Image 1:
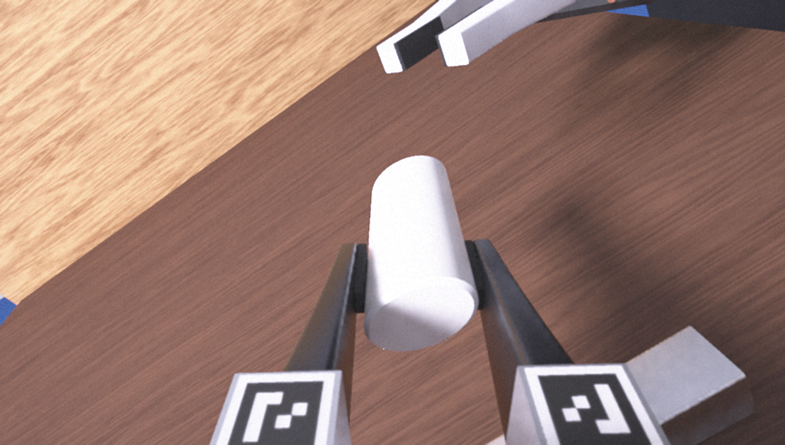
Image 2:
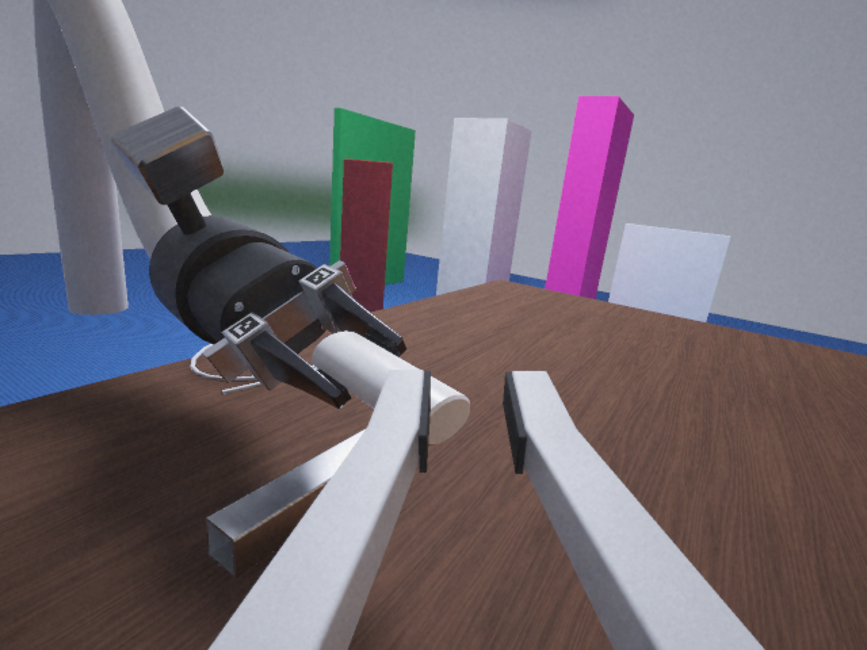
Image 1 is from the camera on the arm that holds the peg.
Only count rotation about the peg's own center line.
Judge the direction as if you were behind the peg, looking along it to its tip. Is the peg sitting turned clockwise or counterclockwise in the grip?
Counterclockwise
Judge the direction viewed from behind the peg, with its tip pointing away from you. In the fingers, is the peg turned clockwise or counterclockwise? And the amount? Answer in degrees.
Counterclockwise, 30 degrees
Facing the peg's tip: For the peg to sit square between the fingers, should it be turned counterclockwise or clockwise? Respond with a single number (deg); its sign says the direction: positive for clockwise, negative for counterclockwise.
-30
